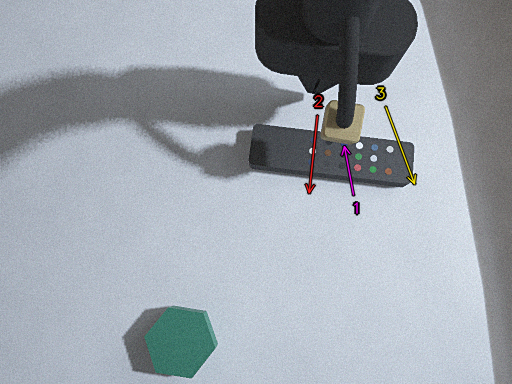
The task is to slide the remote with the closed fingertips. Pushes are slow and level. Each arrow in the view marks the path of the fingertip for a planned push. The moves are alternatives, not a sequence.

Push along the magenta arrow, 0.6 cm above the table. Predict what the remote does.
It slides, and turns counterclockwise by about 20° (seen from above).

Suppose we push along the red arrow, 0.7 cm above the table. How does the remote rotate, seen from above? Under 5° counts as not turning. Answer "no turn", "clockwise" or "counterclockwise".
counterclockwise
